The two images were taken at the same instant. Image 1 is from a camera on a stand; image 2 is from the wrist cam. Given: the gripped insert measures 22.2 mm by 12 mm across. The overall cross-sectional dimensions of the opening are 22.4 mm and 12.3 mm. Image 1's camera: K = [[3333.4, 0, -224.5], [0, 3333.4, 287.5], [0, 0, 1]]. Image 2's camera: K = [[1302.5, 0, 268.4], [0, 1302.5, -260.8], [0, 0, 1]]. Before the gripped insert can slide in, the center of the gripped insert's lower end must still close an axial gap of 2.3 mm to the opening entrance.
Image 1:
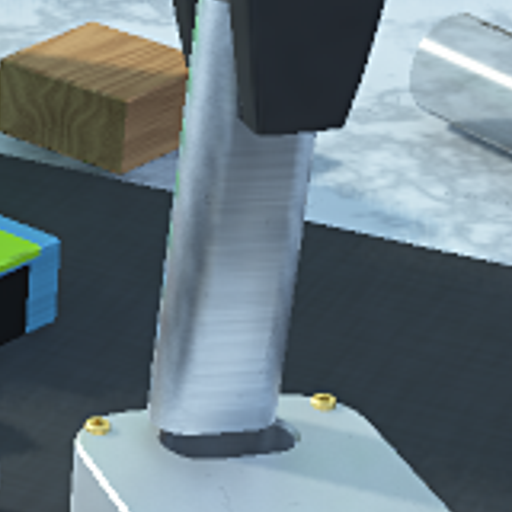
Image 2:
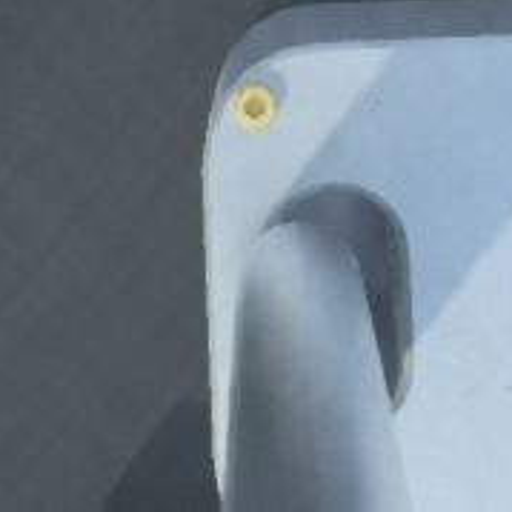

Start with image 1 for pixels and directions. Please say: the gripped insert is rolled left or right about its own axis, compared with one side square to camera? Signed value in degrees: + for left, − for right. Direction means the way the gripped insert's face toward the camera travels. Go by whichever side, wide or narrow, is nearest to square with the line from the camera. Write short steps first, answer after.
Across its tip, its midline runs from (149, 420) to (272, 411)
Square to the camera, that would run from (145, 406) to (277, 424)
So it's rolled about 25° right
Answer: -25
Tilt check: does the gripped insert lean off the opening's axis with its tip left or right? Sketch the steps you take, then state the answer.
Tip at (211, 415)
50 mm back along its center line: (248, 138)
If it were straight, that would be at (236, 137)
The difference has a component of 12.1 px right
At about 6.32 px/mm, that's 12.1 / 6.32 = 1.9 mm
Its back end leans asin(1.9 / 50) = 2° that way, so its tip points left
Answer: left
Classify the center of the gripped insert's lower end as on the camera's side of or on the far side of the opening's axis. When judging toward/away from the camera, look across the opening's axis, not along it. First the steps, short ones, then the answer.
Image 1: tip at (211, 415), opening at (230, 436)
Image 2: tip at (301, 341), opening at (339, 309)
Let g be the gap along the axis, d the offset away from image 1's camera, and s the offset to the right in image 1
s ≈ -3.4 mm
In image 1 it looks 3.2 mm out along the axis: 0.89 g + 0.46 d = 3.2
In image 2 it looks -3.8 mm across the axis (right is positive): -0.88 d + 0.47 s = -3.8
Solving: g = 2.3 mm, d = 2.5 mm
Answer: far side
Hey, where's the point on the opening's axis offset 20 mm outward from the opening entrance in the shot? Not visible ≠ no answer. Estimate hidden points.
(240, 328)
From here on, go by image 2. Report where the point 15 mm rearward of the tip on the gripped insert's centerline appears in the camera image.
(306, 410)
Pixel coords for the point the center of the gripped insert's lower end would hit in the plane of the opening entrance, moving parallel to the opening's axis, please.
(301, 331)
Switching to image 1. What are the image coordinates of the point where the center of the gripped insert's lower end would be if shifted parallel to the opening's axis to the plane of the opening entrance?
(210, 427)
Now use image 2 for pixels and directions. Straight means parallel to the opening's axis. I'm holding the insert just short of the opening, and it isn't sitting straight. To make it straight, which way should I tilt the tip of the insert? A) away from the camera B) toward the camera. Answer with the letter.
B
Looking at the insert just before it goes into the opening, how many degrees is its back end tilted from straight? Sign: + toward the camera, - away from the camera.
+2°
